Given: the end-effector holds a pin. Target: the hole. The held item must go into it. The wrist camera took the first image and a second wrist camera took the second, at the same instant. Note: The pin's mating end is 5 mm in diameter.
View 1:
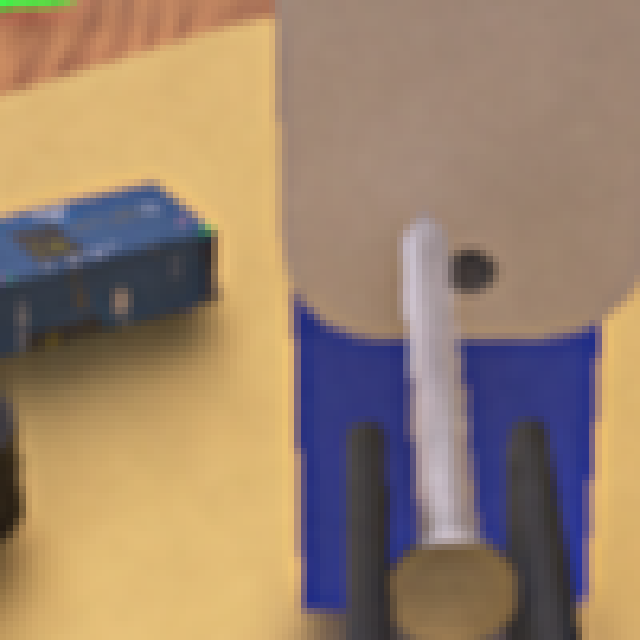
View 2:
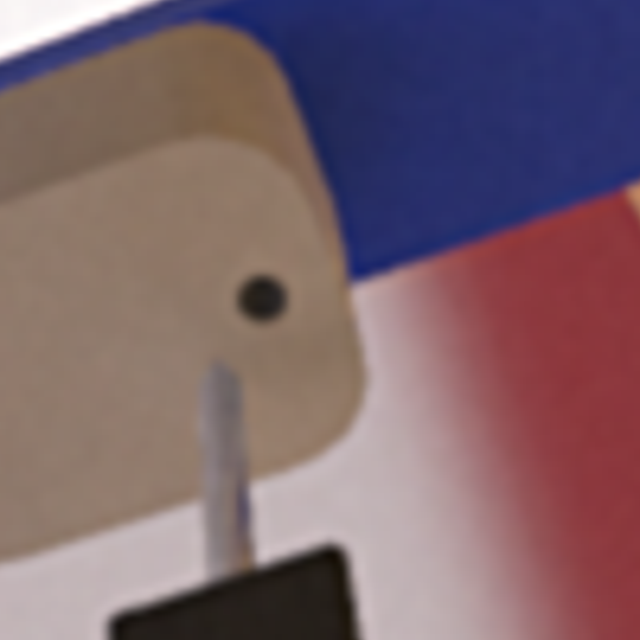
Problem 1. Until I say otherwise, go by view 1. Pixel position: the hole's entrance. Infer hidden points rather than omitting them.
(470, 272)
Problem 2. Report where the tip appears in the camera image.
(423, 215)
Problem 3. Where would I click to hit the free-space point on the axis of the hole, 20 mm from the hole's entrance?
(479, 354)
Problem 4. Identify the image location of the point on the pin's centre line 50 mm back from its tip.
(440, 438)
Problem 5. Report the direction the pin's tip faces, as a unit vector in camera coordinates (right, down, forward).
[-0.01, -0.37, 0.93]
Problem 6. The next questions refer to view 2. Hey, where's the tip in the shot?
(218, 361)
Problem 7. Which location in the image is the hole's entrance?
(262, 299)
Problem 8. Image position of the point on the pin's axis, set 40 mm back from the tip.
(228, 534)
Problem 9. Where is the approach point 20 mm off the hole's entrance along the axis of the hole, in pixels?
(271, 374)
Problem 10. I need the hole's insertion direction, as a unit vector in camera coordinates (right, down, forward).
[-0.01, -0.37, 0.93]
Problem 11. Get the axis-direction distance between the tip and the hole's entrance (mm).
0.2 mm
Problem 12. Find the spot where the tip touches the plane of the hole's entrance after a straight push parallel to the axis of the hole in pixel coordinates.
(218, 360)
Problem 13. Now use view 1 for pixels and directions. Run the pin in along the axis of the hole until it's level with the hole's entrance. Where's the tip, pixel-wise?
(423, 214)
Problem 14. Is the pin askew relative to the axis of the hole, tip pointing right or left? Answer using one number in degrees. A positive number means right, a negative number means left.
0
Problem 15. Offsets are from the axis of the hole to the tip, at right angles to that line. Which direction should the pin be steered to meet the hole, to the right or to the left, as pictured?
It should be steered to the right.
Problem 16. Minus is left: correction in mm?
4.7 mm
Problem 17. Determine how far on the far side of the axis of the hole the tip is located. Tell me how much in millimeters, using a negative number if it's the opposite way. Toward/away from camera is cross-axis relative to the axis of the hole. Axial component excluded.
-8.0
